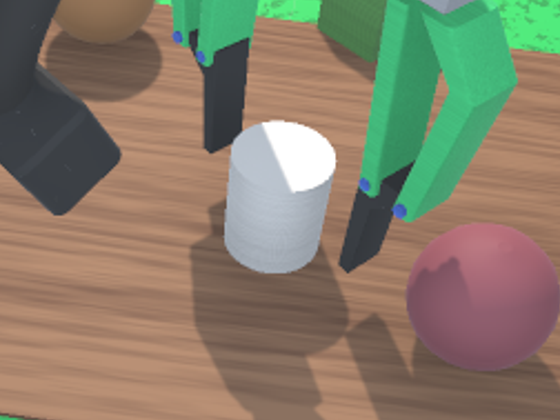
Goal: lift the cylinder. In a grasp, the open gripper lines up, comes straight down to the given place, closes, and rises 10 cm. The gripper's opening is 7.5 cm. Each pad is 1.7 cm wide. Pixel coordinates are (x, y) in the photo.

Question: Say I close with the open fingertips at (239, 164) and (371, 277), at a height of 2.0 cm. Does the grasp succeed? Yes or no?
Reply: Yes
